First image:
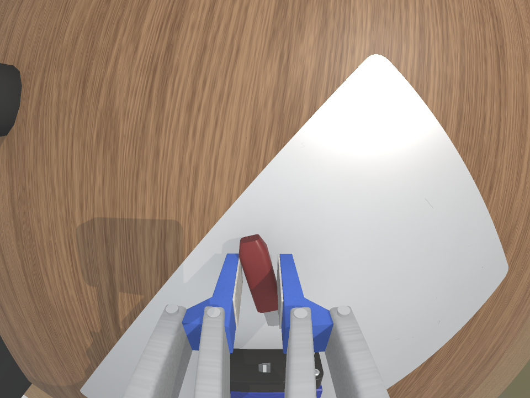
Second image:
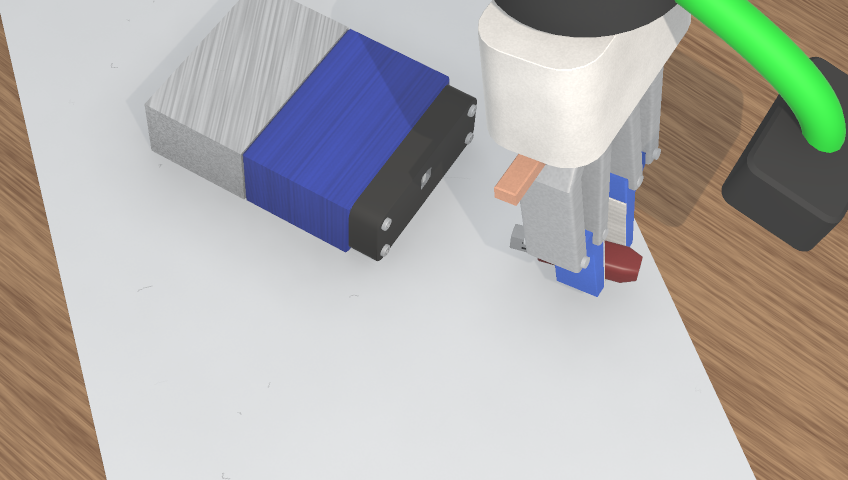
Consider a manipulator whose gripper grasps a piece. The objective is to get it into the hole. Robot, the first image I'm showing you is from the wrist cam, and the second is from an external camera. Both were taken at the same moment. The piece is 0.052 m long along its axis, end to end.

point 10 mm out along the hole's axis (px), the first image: [264, 358]

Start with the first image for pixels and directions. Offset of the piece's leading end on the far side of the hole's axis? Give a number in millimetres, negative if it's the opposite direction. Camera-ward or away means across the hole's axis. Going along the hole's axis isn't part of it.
0

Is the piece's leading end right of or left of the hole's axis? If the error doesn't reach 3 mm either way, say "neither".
right
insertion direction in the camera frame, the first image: [0.00, 0.97, 0.23]
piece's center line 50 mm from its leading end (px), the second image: [635, 267]
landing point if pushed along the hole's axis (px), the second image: [419, 187]
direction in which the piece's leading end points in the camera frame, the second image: [-0.95, -0.26, 0.15]

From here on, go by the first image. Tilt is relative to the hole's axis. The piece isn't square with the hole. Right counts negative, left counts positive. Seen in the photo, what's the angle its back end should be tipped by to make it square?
-14°

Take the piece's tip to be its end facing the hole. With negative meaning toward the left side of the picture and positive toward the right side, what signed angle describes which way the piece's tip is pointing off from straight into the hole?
+14°
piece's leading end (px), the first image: [274, 321]
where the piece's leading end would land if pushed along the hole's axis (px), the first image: [273, 367]
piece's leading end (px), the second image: [512, 234]
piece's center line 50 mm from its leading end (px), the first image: [250, 241]
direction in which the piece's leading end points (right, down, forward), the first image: [0.24, 0.94, 0.24]
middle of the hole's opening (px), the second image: [426, 177]
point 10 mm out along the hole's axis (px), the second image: [447, 188]
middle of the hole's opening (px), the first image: [264, 367]
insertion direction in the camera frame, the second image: [-0.86, -0.44, 0.26]

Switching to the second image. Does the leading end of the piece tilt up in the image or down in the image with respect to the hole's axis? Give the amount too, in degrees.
down, 12 degrees

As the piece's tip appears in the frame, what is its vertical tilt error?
Tip tilted down
